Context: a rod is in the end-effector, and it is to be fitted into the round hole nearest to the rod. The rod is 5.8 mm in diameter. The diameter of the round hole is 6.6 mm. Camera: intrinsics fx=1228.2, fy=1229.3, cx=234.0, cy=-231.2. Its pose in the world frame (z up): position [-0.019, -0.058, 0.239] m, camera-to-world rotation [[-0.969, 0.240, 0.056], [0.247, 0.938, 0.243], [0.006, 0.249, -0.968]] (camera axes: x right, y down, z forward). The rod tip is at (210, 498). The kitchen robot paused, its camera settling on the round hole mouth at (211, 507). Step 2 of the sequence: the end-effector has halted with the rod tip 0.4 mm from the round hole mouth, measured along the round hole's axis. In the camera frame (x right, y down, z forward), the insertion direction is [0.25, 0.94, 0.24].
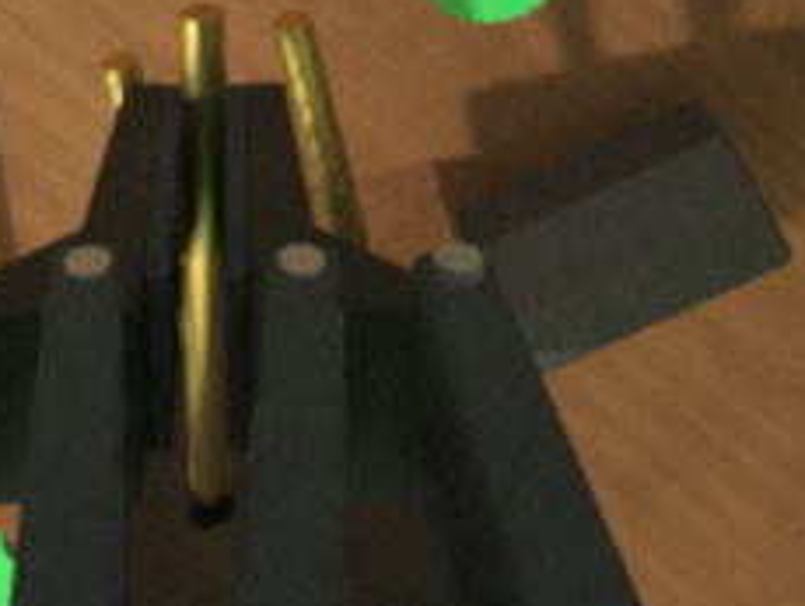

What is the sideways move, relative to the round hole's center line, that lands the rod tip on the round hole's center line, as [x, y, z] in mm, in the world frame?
[0.0, 0.0, 1.1]
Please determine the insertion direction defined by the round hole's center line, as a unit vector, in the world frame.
[0.00, 1.00, 0.00]
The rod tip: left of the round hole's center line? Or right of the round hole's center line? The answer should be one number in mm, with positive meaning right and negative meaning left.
+0.3
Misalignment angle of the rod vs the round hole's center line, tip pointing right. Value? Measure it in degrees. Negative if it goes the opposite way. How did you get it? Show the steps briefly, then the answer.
Tip at (210, 498)
50 mm back along its center line: (205, 167)
If it were straight, that would be at (111, 186)
The difference has a component of 94.4 px right
At about 7.94 px/mm, that's 94.4 / 7.94 = 11.9 mm
Its back end leans asin(11.9 / 50) = 14° that way, so its tip points left
Final answer: -14
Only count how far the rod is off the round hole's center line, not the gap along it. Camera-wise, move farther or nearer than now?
Nearer
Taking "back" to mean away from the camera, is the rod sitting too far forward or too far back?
too far back
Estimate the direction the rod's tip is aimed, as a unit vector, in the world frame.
[0.24, 0.97, 0.03]
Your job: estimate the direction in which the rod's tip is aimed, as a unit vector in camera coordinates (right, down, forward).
[0.01, 0.98, 0.22]
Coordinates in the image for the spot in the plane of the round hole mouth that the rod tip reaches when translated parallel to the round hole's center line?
(211, 500)
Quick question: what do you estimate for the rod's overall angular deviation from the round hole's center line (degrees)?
14
